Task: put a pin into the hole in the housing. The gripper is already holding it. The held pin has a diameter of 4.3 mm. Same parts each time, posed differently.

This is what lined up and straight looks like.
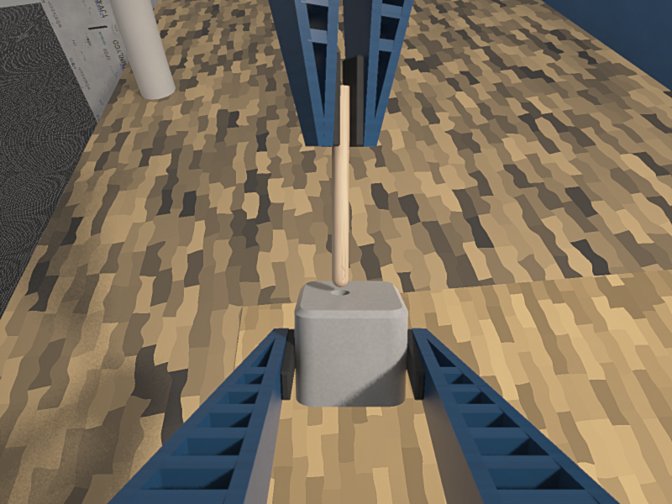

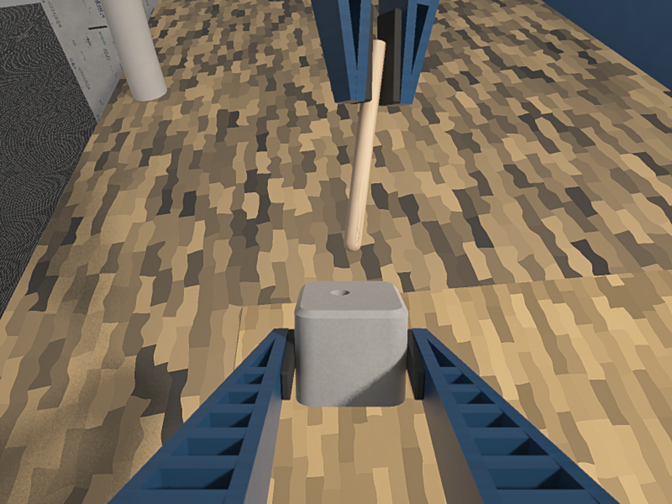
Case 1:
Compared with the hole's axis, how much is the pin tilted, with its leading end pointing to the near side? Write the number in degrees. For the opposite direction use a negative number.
+7
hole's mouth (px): [340, 292]

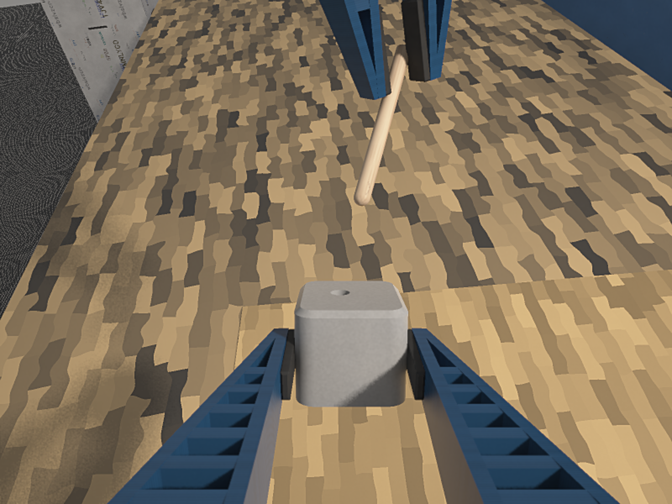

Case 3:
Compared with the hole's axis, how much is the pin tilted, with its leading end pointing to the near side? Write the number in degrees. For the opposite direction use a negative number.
+28
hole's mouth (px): [340, 292]

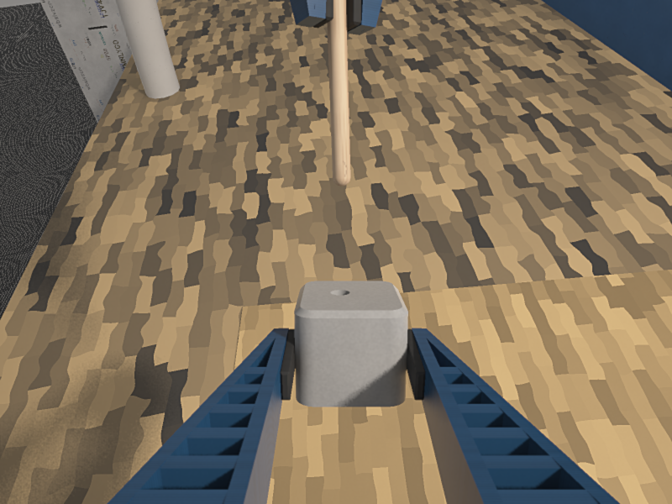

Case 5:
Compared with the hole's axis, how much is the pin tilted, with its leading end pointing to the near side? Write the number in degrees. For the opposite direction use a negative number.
-2
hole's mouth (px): [340, 292]

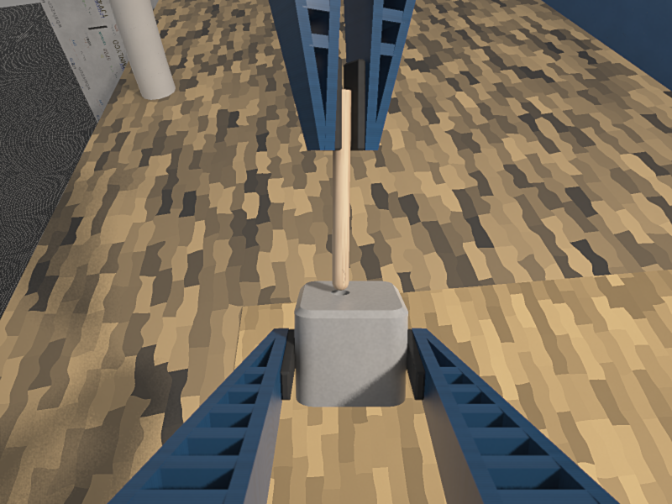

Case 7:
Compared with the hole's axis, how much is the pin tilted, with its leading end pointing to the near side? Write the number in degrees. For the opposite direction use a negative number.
0
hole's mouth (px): [340, 292]
